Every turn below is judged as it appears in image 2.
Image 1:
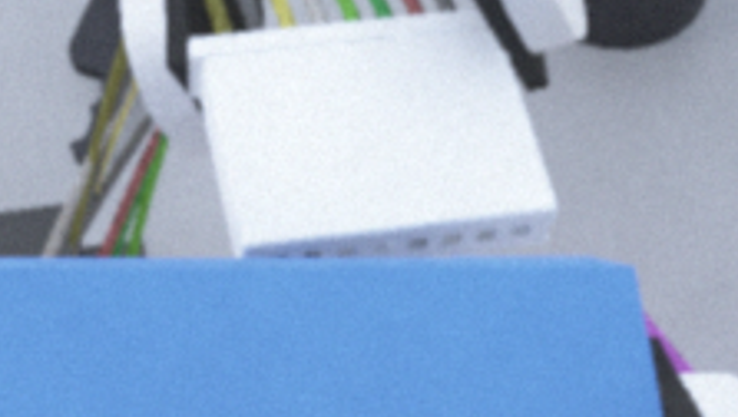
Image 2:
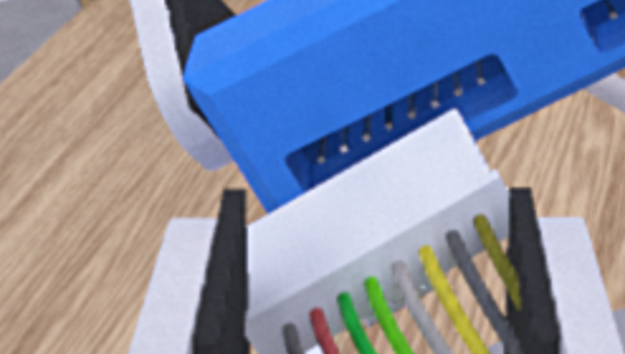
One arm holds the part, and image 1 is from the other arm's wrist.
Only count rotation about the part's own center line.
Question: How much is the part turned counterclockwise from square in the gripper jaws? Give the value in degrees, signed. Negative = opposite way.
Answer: 29
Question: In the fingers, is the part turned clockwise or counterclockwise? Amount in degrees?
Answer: counterclockwise, 29°
